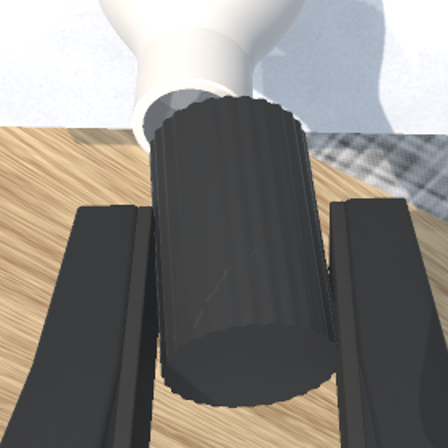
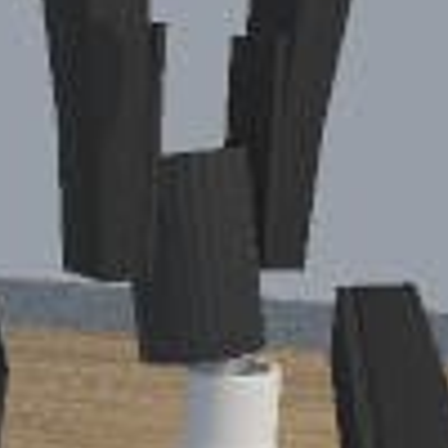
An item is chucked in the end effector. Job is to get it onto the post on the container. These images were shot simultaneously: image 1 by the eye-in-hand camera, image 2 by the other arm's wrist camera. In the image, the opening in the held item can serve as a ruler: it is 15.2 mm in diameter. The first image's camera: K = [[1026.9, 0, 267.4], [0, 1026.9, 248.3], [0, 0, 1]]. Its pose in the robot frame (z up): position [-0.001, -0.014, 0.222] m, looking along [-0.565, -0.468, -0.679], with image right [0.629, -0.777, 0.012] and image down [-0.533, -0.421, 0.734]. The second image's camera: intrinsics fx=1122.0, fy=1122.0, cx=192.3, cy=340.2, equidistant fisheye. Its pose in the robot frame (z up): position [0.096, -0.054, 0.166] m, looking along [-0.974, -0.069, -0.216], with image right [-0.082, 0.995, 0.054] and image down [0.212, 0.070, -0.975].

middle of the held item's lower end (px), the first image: [228, 148]
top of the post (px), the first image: [192, 128]
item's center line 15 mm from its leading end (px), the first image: [239, 251]
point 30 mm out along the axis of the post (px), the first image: [181, 320]
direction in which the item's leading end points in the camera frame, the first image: [-0.10, -0.83, 0.55]
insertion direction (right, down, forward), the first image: [-0.01, -0.73, 0.68]
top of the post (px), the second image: [232, 365]
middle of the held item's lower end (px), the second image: [203, 353]
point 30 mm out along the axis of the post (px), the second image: [244, 167]
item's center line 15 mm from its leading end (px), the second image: [192, 254]
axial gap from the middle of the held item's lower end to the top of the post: 1.9 mm
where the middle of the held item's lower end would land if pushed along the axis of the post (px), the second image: [202, 365]
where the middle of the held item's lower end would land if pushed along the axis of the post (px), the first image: [228, 138]

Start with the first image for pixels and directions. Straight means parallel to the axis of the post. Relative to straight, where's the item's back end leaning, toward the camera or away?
It's leaning away from the camera.

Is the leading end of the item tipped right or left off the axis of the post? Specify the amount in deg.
6° left

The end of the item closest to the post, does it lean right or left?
It leans left.

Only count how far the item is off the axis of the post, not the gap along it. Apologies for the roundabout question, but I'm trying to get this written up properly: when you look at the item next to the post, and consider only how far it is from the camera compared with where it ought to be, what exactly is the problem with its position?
It's too far from the camera

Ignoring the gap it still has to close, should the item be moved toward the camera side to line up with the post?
Yes

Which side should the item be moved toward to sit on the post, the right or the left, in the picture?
left

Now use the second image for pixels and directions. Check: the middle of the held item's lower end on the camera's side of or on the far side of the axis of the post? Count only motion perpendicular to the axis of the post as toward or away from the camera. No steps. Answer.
camera's side
